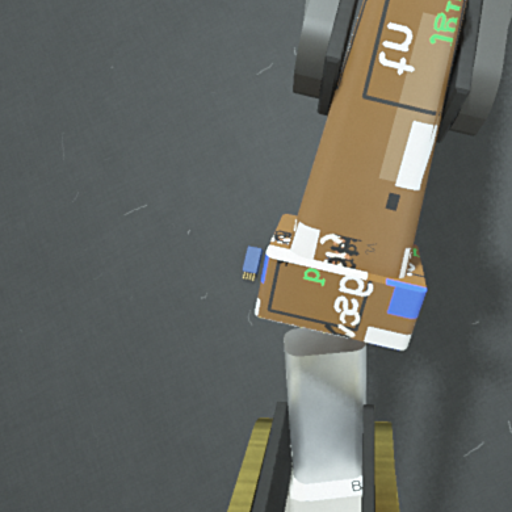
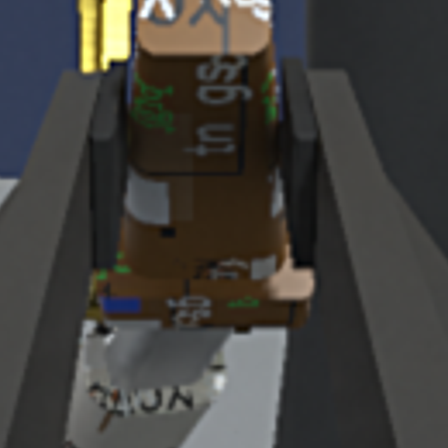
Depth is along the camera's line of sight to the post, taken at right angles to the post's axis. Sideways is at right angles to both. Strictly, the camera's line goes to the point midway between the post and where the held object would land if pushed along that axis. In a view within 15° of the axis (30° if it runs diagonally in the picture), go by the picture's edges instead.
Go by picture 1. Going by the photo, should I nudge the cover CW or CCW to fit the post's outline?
Nudge it 11° CCW.
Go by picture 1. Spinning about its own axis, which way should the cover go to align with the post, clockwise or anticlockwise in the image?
It should go anticlockwise.
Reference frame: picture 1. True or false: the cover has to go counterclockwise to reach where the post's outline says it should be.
True.
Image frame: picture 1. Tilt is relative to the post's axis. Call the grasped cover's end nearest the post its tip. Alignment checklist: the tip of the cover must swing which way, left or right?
right
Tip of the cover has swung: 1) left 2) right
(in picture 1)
1
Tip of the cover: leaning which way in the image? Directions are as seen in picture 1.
Left
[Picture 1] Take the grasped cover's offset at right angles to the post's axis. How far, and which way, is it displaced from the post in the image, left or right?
2.0 mm right
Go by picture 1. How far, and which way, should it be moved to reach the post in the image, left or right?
2.0 mm left
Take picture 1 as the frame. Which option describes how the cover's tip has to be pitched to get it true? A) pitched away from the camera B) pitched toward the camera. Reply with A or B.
A
